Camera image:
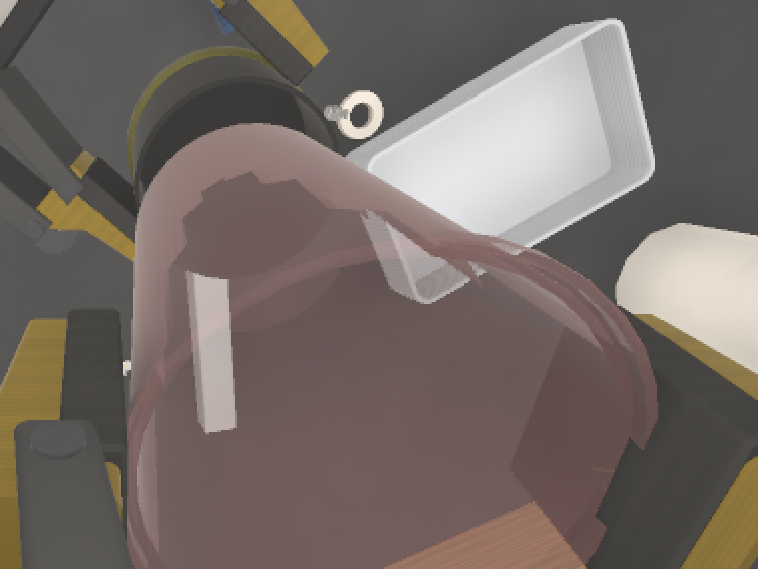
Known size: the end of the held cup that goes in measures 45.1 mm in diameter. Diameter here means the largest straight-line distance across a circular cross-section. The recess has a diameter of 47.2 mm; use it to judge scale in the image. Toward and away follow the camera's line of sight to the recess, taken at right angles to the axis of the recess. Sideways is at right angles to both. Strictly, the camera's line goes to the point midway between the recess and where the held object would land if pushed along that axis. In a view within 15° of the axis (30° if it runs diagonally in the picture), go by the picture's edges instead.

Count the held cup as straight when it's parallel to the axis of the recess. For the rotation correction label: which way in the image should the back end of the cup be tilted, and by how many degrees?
Left, 2°

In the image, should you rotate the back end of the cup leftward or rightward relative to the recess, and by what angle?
Leftward, 2°

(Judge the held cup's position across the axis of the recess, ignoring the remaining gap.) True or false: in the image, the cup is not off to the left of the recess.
False

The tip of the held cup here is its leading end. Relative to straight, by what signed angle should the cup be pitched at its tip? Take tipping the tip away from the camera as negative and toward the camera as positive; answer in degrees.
+2°
